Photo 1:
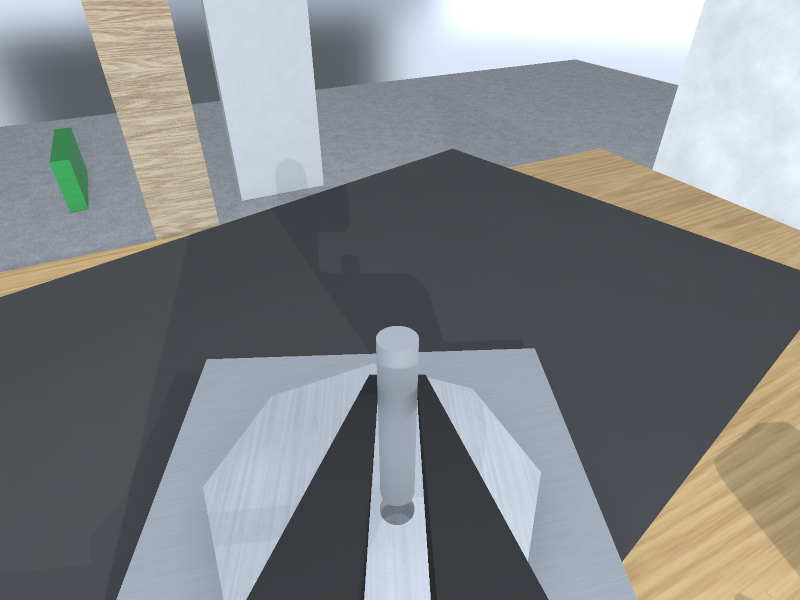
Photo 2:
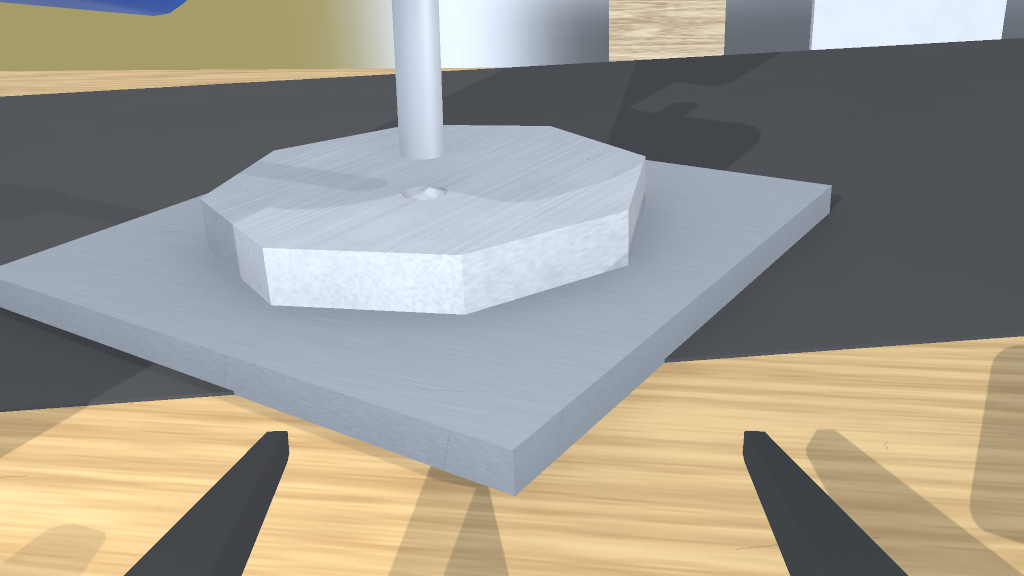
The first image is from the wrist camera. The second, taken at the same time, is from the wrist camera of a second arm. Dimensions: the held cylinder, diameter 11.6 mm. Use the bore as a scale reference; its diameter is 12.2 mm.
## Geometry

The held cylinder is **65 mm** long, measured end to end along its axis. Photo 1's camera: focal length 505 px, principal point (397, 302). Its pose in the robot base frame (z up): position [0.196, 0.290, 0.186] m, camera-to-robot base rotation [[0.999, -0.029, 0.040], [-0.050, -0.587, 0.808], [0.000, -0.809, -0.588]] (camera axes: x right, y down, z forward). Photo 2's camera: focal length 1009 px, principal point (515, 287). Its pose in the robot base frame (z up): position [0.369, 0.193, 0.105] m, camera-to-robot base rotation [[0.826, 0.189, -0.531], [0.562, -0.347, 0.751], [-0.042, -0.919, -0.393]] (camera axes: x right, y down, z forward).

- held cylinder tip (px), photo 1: (397, 491)
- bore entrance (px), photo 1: (397, 508)
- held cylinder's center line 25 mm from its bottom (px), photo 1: (397, 440)
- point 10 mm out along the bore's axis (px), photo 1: (397, 492)
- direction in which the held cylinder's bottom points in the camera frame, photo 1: [0.00, 0.84, 0.55]
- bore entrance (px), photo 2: (424, 192)
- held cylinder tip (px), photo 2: (422, 154)
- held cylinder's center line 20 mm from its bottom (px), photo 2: (418, 77)
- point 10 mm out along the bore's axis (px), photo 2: (421, 156)
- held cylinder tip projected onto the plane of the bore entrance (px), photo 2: (425, 192)
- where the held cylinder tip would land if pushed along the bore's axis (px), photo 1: (397, 508)
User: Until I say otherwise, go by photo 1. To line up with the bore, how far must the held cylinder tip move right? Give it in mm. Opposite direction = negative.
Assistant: -0.1
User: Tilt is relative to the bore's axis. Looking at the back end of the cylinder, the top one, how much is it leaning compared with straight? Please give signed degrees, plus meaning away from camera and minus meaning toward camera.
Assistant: +3.0°
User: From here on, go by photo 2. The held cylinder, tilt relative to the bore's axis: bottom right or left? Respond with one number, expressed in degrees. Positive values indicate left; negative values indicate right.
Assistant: +2.0
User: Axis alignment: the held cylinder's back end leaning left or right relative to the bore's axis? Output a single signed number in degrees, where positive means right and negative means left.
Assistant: +2.0
